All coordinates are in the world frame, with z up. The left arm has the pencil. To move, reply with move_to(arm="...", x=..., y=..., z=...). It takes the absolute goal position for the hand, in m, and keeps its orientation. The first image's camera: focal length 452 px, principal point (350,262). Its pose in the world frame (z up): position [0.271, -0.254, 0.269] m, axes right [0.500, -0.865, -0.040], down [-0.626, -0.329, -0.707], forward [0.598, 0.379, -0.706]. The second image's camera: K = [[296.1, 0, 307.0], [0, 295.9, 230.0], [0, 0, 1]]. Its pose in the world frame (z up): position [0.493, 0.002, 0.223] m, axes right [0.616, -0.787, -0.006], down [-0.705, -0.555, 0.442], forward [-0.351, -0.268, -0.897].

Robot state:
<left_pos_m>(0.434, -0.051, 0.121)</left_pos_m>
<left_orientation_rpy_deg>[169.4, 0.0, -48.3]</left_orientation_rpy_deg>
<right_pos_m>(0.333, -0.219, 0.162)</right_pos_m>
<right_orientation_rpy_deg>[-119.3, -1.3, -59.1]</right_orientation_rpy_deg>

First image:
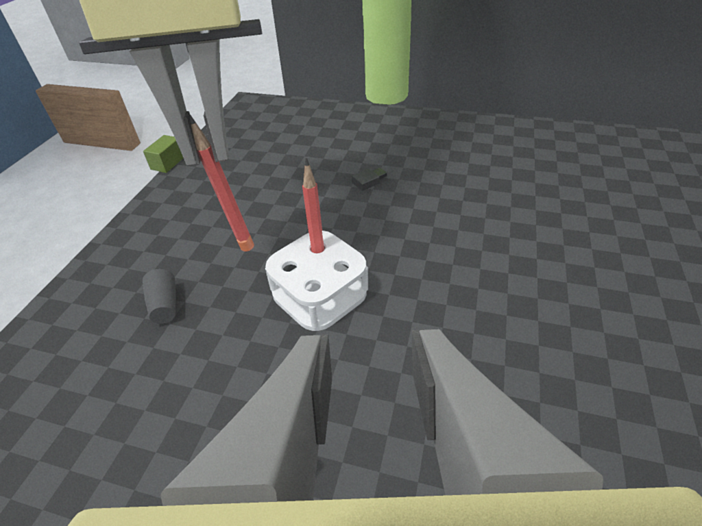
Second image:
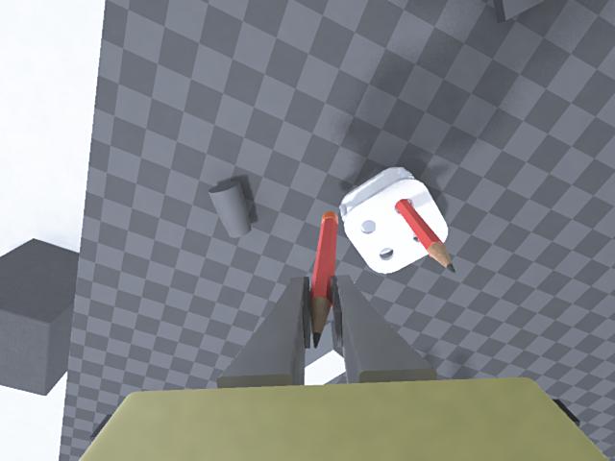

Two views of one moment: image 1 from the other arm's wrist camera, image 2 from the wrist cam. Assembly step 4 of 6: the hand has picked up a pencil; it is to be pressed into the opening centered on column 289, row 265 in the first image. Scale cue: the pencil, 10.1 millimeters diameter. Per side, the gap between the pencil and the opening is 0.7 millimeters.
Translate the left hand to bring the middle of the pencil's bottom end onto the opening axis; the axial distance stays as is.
move_to(arm="left", x=0.442, y=-0.081, z=0.121)
